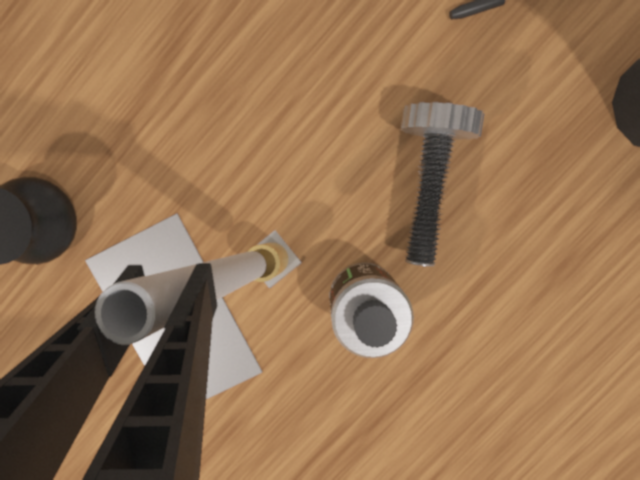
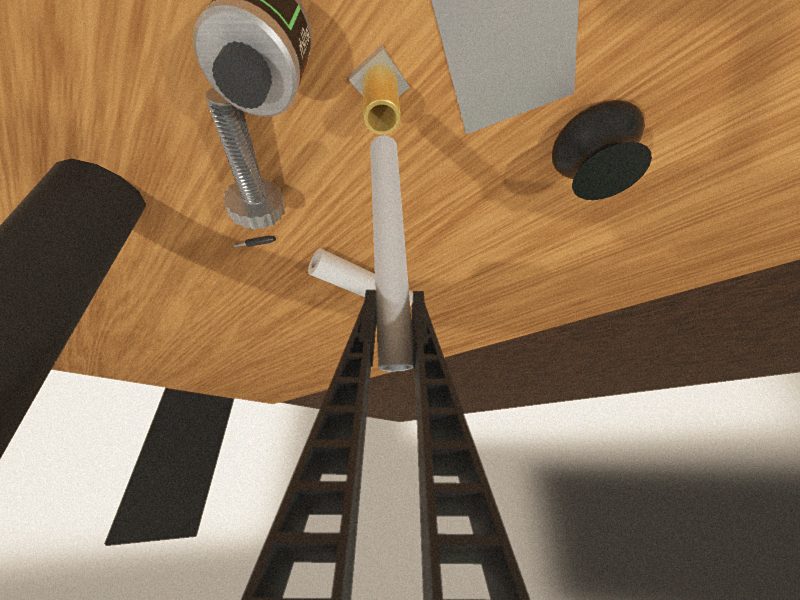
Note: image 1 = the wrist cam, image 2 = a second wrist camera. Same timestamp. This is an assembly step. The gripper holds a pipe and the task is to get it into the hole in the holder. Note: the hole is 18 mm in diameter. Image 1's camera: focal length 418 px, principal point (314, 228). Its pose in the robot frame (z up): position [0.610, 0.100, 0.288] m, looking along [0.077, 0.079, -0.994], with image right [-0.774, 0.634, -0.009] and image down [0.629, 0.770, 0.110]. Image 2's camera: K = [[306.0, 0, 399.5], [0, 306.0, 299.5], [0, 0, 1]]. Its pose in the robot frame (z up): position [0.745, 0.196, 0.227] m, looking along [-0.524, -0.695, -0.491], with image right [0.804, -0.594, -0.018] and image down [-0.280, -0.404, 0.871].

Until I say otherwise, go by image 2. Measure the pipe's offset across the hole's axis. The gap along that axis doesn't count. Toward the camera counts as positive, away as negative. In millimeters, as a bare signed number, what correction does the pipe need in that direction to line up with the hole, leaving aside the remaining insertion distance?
0.9
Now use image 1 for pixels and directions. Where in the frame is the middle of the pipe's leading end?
(251, 265)
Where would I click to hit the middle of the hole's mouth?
(261, 263)
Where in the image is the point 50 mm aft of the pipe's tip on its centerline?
(224, 275)
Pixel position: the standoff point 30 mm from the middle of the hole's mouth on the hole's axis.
(249, 268)
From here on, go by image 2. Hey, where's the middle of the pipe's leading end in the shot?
(383, 147)
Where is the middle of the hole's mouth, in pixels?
(382, 118)
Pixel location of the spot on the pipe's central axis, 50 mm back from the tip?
(387, 215)
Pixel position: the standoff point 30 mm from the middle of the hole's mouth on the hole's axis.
(384, 153)
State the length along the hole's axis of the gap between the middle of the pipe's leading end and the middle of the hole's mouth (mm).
23.6 mm
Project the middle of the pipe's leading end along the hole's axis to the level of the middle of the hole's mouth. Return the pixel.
(382, 120)
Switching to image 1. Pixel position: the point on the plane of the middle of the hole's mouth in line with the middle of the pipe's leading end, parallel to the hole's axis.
(261, 261)
